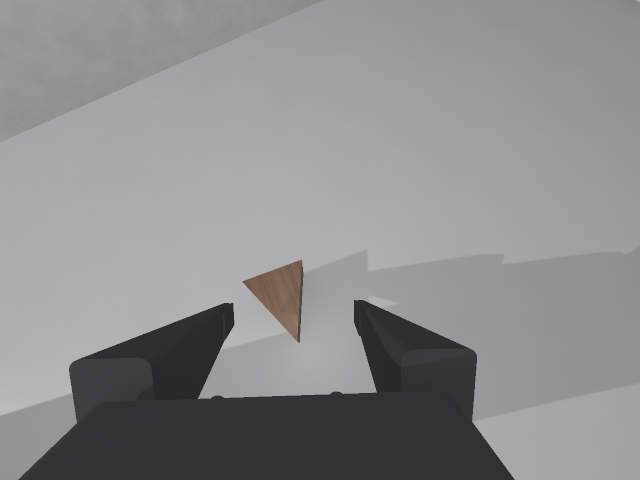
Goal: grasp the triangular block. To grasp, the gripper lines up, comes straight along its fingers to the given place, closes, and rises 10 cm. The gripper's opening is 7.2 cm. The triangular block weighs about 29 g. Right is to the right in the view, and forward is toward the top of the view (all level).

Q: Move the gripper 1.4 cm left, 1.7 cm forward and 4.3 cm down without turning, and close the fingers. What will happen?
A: It's held firmly, and lifts cleanly.
